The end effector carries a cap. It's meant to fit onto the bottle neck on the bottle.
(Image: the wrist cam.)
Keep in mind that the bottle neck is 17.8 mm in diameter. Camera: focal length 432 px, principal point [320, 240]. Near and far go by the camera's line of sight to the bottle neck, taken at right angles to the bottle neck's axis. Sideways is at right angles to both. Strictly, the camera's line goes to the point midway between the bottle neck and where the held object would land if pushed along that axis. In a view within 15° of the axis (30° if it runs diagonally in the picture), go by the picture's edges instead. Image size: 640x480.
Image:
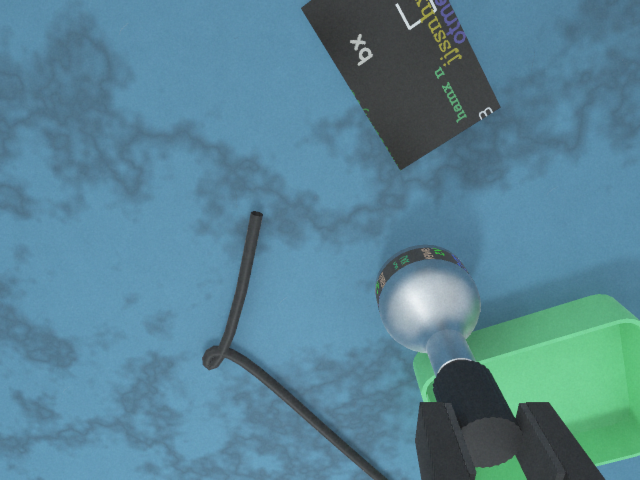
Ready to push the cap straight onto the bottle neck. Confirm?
Yes. It's lined up and straight, so slide it straight on.
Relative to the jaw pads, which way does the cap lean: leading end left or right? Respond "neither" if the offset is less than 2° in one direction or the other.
neither
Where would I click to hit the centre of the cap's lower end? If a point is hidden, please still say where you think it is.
[462, 384]
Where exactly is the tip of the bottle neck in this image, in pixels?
[458, 376]
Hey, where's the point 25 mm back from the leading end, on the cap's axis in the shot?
[484, 435]
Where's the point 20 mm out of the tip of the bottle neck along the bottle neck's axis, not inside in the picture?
[475, 414]
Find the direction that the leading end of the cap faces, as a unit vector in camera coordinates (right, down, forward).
[0.00, -0.40, 0.91]
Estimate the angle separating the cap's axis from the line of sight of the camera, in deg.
45°
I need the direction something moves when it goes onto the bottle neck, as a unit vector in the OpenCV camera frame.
[0.00, -0.40, 0.91]
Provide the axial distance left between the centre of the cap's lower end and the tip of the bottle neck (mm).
4 mm
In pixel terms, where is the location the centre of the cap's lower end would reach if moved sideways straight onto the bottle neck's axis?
[462, 383]
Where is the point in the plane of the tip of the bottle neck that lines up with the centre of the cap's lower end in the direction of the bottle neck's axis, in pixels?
[459, 376]
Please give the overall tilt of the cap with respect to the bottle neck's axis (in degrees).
0°
